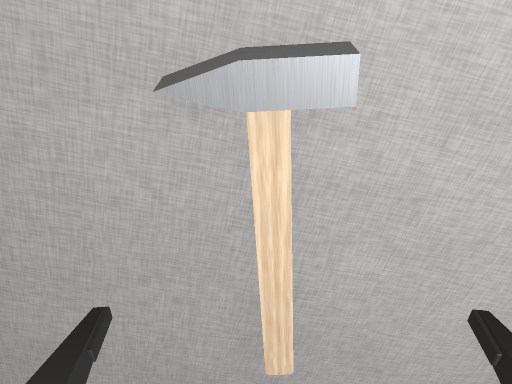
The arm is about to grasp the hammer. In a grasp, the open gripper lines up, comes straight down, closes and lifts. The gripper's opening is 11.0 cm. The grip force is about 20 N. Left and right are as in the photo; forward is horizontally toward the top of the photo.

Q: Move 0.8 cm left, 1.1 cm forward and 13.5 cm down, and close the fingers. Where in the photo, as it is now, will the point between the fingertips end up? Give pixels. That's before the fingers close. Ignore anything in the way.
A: [262, 113]

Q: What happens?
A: It's held firmly, and lifts cleanly.
